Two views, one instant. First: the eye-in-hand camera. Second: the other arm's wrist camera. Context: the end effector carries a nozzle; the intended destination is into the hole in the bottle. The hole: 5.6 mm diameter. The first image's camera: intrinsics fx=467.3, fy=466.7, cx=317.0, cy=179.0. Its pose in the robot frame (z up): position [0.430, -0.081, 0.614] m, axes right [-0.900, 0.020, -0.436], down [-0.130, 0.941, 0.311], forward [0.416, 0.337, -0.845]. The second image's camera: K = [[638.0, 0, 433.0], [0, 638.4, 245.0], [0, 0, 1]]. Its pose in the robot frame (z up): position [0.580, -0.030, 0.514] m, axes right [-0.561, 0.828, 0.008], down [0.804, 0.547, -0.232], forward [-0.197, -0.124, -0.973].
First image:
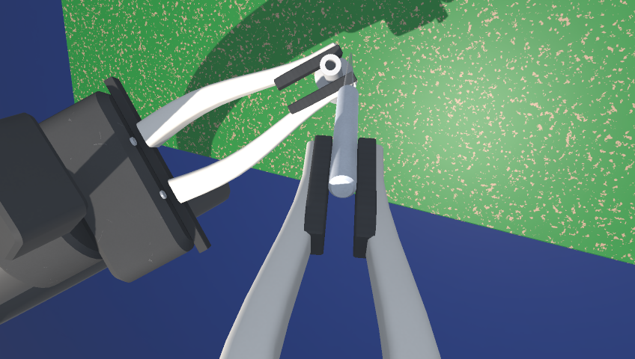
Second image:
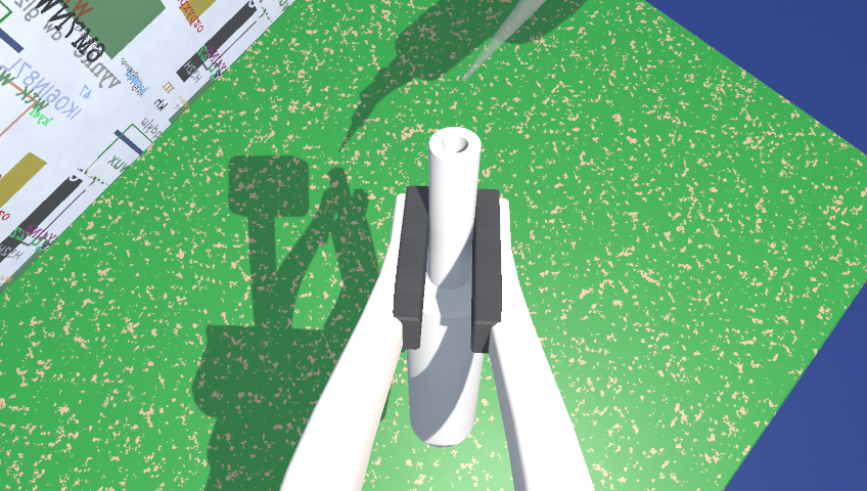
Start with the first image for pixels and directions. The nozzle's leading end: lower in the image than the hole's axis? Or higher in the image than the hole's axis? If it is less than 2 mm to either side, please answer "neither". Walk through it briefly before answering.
Leading end at (350, 53), hole at (330, 64)
Gap along the axis ≈ 8.3 mm
Pushed straight in, it lands at (350, 56)
Its miss has a component of 8.4 px up in the image
Scale that way ≈ 1.96 px/mm
Offset = 8.4 / 1.96 = 4.3 mm
So: higher
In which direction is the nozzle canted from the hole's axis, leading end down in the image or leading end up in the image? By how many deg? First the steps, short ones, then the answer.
Leading end at (350, 53)
50 mm back along its center line: (347, 98)
If it were straight, that would be at (350, 32)
The difference has a component of 63.7 px down in the image
At about 2.51 px/mm, that's 63.7 / 2.51 = 25.4 mm
Its rear end leans asin(25.4 / 50) = 31° that way, so its leading end points up in the image
So: up, 31°
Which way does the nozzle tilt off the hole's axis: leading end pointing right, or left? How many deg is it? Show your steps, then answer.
Leading end at (350, 53)
50 mm back along its center line: (347, 98)
If it were straight, that would be at (350, 32)
The difference has a component of 2.0 px left
At about 2.48 px/mm, that's 2.0 / 2.48 = 0.8 mm
Its rear end leans asin(0.8 / 50) = 1° that way, so its leading end points right
So: right, 1°
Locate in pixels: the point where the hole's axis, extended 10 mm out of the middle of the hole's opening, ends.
(329, 62)
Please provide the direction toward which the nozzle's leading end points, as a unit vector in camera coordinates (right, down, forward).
[0.08, -0.59, 0.80]
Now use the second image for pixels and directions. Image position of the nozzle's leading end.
(463, 79)
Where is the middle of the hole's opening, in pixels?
(455, 143)
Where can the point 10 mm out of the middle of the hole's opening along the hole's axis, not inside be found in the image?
(456, 106)
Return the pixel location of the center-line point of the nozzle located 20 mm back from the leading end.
(514, 21)
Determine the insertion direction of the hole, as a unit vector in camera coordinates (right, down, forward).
[-0.01, 0.63, 0.78]
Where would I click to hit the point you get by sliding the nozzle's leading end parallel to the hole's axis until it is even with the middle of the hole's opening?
(462, 110)
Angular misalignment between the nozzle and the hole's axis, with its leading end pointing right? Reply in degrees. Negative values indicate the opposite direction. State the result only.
-26
